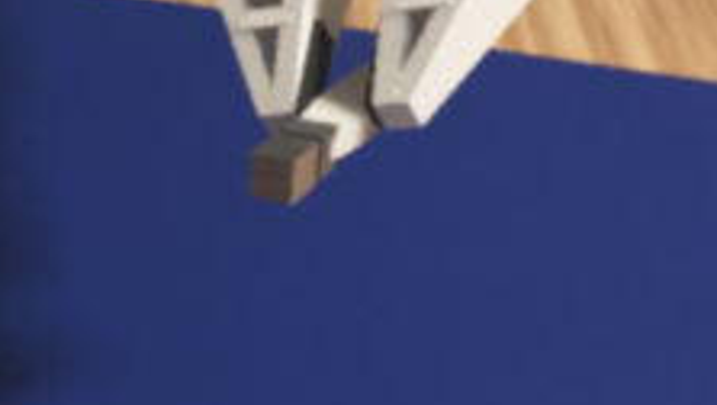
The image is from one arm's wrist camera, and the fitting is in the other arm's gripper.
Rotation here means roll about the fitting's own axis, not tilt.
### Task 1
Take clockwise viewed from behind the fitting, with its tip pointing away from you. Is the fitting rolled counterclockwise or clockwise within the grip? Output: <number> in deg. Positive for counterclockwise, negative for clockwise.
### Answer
15

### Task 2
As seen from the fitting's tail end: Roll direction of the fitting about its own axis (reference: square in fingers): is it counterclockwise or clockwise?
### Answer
counterclockwise
